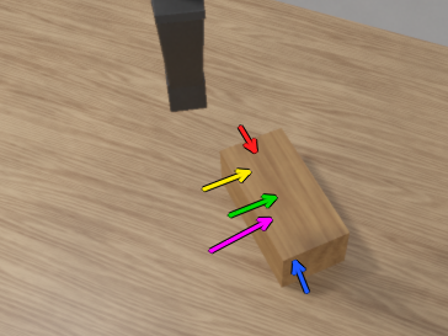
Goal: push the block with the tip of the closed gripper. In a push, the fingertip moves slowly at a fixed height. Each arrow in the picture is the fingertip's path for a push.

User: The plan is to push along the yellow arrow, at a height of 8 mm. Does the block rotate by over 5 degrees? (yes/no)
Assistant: yes

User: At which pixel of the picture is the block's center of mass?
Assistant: [281, 205]

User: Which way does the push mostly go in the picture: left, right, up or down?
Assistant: right

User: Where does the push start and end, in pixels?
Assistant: From [204, 189] to [248, 172]
